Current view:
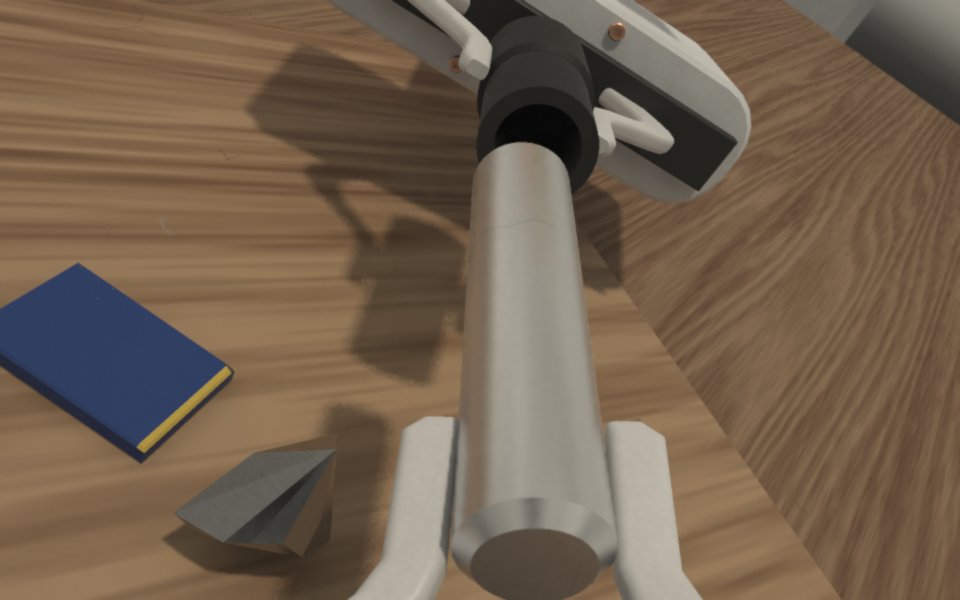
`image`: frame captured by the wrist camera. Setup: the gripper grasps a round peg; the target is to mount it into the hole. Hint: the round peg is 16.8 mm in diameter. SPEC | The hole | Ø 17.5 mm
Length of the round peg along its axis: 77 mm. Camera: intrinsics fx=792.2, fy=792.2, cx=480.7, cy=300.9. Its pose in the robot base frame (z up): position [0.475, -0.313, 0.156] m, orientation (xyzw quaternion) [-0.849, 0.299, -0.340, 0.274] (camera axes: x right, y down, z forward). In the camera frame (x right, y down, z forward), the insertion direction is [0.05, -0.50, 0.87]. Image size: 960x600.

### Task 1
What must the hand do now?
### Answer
Tilt the round peg's back end 8.2° to the near side, pivoting on its tip. Shift the round peg 0.32 cm right and 0.06 cm to the far side. Then slide it straight in.

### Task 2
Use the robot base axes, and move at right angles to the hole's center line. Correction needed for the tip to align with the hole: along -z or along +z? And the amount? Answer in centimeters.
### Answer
+z, 0.09 cm

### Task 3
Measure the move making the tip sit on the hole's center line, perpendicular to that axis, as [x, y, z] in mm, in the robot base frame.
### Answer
[1.8, -2.5, 0.9]

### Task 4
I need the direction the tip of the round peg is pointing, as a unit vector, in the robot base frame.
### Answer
[0.79, 0.61, -0.07]
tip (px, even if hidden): (520, 180)
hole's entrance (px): (537, 147)
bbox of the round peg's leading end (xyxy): [484, 147, 557, 211]
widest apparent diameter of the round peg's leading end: 73 px
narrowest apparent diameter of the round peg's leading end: 64 px
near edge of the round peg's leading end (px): (520, 147)
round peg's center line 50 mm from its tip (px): (527, 379)
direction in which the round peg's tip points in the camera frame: [0.02, -0.62, 0.79]
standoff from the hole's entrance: 1.89 cm
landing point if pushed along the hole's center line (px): (521, 145)
